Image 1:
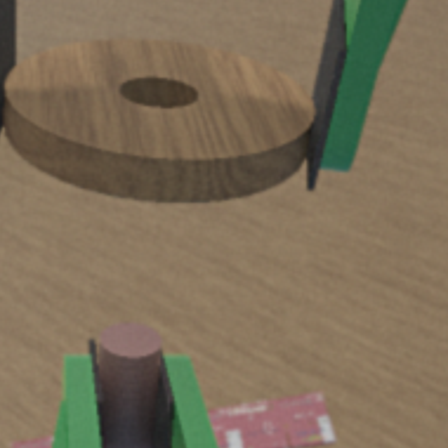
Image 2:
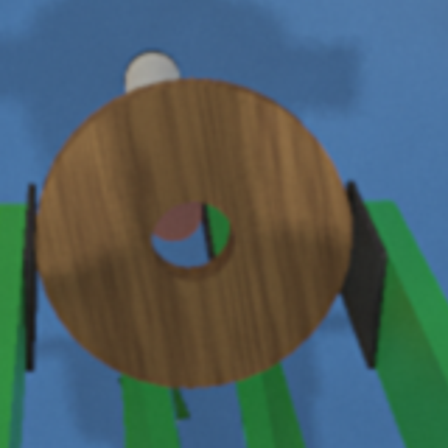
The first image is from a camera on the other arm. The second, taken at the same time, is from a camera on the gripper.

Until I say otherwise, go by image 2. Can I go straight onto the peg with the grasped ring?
No. Shift the grasped ring 0.8 mm to the left and 5.4 mm toward the bottom of the picture. Then guide it straight on.
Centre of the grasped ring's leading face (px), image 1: [154, 133]
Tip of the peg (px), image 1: [130, 339]
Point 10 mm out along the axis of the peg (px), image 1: [135, 275]
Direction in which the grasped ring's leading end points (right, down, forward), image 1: [-0.05, 0.84, 0.55]
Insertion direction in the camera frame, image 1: [-0.02, 0.85, 0.53]
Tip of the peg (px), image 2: [173, 213]
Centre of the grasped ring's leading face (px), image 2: [189, 228]
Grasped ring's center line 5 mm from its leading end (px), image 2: [193, 240]
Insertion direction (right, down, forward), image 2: [0.03, -0.24, 0.97]
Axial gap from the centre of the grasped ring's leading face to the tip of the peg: 27.4 mm
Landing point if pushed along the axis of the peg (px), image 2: [179, 177]
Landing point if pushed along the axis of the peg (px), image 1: [140, 318]
